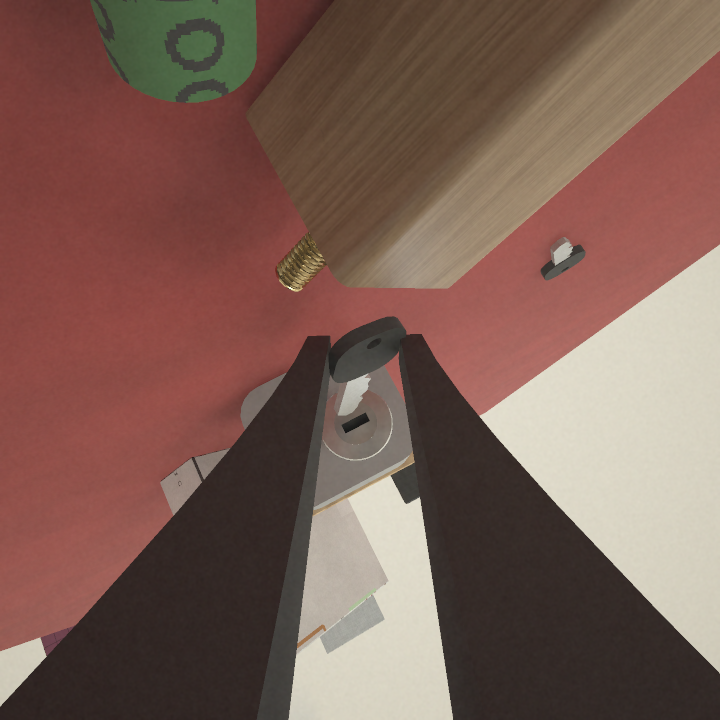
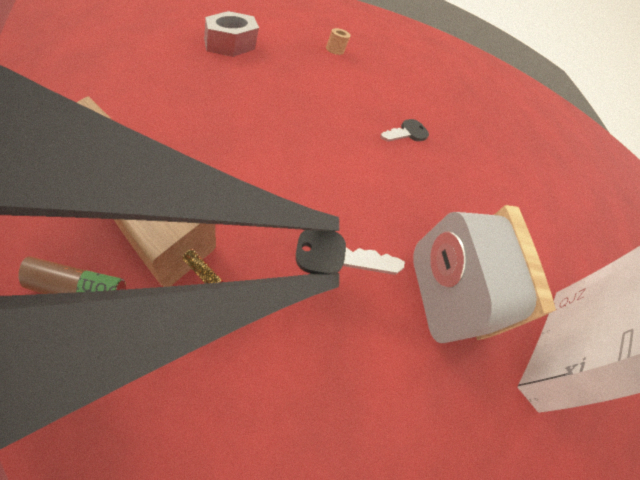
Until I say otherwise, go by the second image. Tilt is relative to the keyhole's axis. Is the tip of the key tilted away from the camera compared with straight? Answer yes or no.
no
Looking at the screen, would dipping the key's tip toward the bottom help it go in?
No
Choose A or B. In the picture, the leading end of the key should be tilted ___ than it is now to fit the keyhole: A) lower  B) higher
B
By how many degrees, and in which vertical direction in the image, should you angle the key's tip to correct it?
11° up
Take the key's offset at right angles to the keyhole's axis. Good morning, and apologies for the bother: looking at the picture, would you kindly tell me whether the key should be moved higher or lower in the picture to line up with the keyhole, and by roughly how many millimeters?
Higher, by 2 mm
